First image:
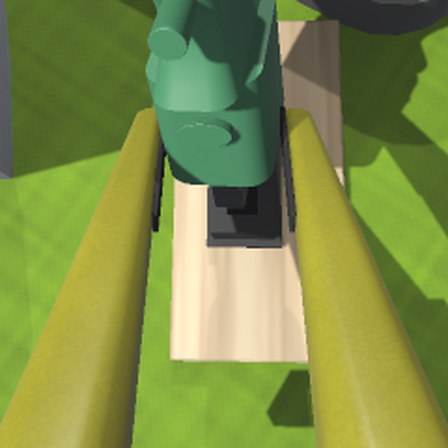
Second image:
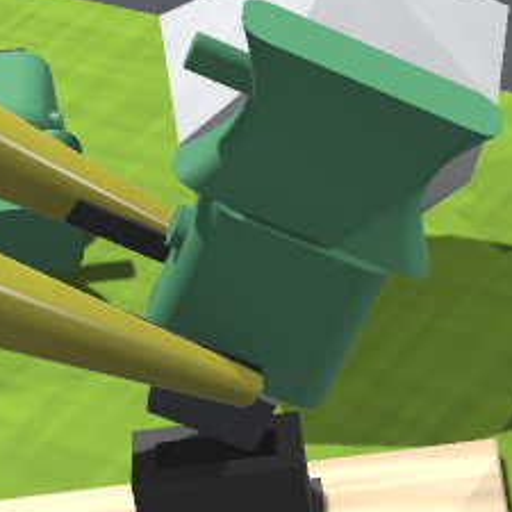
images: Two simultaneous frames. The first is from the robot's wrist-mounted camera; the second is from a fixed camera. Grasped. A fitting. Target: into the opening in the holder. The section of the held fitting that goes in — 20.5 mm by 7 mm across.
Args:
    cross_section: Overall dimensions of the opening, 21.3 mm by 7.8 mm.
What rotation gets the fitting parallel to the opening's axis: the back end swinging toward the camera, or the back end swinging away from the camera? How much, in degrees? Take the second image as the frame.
toward, 2°

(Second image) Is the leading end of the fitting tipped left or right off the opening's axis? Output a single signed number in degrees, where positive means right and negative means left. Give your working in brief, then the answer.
Leading end at (200, 422)
50 mm back along its center line: (313, 190)
If it were straight, that would be at (157, 184)
The difference has a component of 153.9 px right
At about 6.01 px/mm, that's 153.9 / 6.01 = 25.6 mm
Its back end leans asin(25.6 / 50) = 31° that way, so its leading end points left
Final answer: -31

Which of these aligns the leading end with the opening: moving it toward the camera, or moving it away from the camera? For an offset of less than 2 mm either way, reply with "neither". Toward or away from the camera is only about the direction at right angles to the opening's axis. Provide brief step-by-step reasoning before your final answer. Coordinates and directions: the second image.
Leading end at (200, 422), opening at (216, 448)
Gap along the axis ≈ 5.4 mm
Pushed straight in, it lands at (204, 446)
Its miss has a component of 4.4 px away from the camera
Scale that way ≈ 3.38 px/mm
Offset = 4.4 / 3.38 = 1.3 mm
Final answer: neither

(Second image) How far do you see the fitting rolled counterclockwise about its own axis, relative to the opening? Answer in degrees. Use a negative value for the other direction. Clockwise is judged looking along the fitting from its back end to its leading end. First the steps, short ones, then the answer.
Across its leading end, its midline runs from (148, 402) to (251, 441)
Matched to the opening, that would run from (148, 405) to (251, 439)
So it's rolled about 6° clockwise
Final answer: -6

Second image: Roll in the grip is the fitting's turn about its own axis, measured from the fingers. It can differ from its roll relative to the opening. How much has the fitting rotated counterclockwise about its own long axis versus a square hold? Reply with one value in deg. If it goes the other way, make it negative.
-9
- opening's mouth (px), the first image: (242, 173)
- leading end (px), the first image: (236, 176)
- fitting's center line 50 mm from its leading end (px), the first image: (210, 14)
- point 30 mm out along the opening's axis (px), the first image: (237, 147)
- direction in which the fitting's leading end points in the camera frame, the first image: [0.12, 0.72, 0.69]
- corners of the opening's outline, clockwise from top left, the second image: (155, 442), (275, 428), (277, 454), (155, 469)
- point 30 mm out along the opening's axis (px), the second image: (191, 311)
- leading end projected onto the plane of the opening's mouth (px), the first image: (237, 180)

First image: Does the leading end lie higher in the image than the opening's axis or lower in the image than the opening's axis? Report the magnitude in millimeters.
lower, 2.0 mm

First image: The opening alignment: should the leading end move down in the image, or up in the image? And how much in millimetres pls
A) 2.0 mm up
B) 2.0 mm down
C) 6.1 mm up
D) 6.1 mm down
A

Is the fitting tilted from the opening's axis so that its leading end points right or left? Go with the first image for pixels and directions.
right

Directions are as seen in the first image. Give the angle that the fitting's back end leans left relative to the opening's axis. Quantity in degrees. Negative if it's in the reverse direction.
+4

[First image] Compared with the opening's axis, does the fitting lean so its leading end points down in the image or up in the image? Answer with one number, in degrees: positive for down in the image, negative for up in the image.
+31

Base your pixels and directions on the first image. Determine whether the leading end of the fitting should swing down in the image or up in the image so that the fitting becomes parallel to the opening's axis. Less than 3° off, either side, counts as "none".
up
